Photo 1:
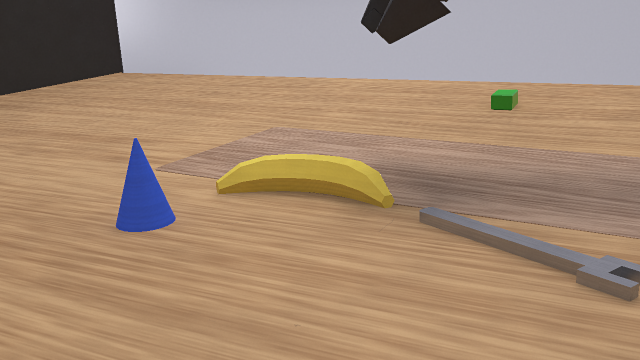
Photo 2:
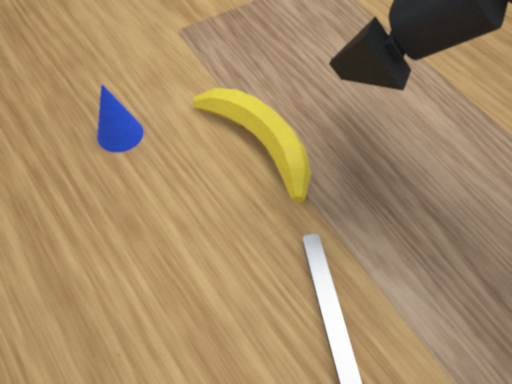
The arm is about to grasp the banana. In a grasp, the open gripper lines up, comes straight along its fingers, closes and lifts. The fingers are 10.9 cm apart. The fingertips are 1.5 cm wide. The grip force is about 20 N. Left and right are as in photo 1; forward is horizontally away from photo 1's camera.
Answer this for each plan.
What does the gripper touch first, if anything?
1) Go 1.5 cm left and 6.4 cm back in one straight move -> Nothing
